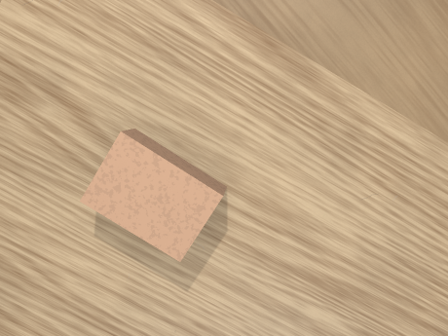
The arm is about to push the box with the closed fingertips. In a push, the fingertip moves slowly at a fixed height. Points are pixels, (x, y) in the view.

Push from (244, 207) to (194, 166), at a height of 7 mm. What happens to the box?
It slides, and turns counterclockwise by about 40° (seen from above).
